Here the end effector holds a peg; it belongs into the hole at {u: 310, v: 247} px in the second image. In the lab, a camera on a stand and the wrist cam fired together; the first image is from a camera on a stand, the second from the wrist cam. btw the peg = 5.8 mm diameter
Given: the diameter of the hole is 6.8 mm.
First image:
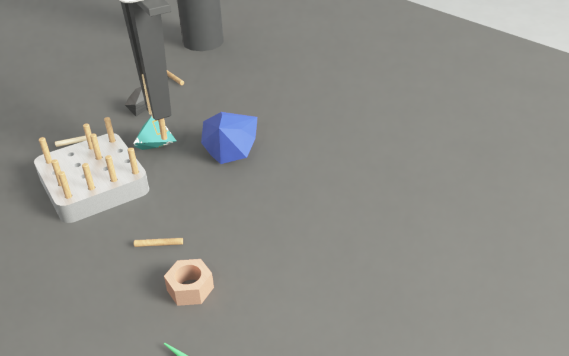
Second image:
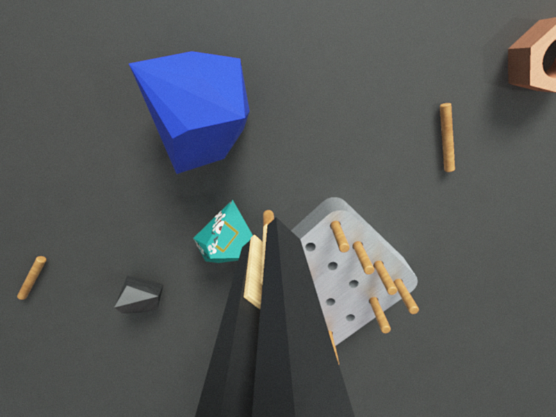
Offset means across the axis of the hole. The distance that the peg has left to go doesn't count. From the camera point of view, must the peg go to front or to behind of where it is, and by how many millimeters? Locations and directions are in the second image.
To behind, 32.2 mm
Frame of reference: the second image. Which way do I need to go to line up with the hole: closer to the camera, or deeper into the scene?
Deeper into the scene.
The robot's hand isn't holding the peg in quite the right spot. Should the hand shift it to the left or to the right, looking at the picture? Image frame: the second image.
It should shift it to the right.
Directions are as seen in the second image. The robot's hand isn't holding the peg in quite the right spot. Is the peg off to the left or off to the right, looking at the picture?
It's off to the left.
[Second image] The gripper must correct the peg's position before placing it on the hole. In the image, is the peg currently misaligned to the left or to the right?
To the left
